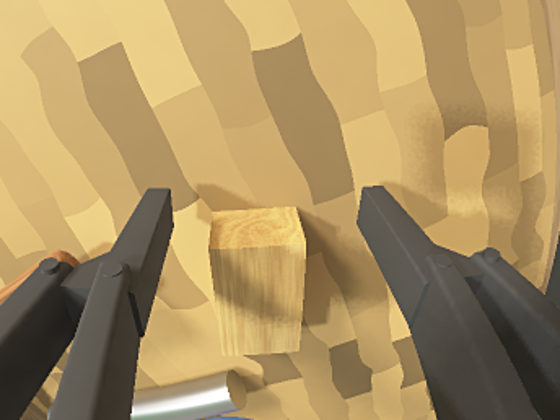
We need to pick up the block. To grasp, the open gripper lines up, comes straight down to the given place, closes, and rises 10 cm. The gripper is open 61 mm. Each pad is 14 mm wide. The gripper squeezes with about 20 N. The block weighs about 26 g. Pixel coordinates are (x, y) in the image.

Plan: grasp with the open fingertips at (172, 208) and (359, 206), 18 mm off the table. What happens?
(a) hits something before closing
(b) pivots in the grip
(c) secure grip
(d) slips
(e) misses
e
